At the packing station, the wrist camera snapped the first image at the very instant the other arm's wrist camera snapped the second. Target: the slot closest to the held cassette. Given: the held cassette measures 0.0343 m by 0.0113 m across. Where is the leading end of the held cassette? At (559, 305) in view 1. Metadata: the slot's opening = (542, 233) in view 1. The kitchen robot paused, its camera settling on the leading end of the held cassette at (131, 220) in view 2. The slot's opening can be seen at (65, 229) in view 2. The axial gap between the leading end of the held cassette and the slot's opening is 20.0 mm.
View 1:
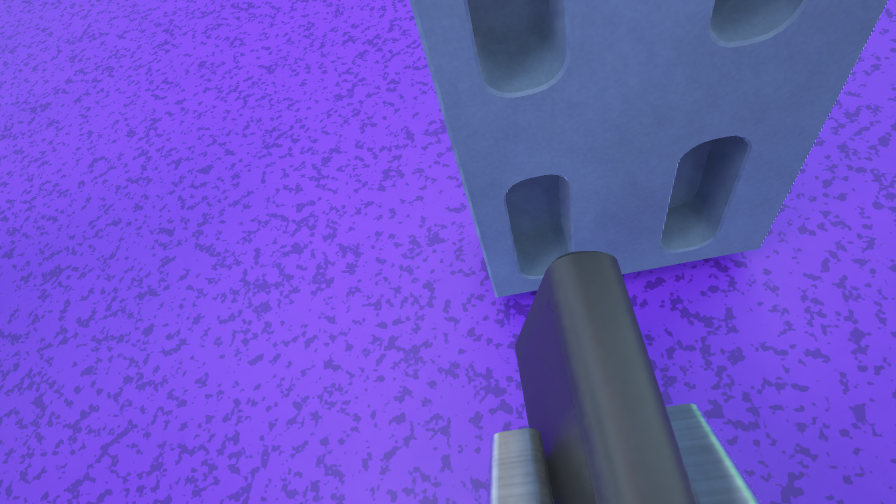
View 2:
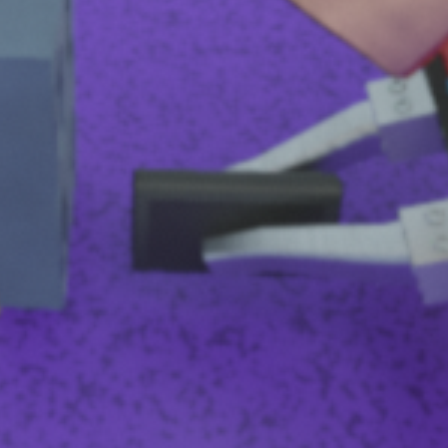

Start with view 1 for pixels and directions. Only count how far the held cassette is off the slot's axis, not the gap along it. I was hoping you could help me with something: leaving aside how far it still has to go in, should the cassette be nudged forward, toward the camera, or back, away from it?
back

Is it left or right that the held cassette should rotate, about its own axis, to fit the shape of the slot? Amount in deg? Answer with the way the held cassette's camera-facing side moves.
Left, 17 deg

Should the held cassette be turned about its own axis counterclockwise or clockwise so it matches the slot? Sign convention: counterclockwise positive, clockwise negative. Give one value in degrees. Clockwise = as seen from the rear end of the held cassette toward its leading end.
+17

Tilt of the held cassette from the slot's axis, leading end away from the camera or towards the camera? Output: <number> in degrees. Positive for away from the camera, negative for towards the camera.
+1

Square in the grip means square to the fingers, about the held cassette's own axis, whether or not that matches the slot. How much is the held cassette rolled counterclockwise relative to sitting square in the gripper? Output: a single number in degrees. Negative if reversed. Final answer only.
-17
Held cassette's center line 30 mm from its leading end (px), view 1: (603, 489)
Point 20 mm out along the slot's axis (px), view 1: (563, 321)
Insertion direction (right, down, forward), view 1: [-0.10, -0.83, 0.55]
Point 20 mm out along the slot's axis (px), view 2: (130, 232)
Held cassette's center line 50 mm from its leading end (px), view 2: (299, 225)
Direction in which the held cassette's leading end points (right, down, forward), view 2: [-1.00, -0.02, 0.06]
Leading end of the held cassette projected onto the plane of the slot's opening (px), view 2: (65, 217)
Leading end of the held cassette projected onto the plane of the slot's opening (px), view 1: (537, 214)

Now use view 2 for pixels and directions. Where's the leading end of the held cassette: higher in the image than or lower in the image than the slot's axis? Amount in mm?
Higher, 4 mm
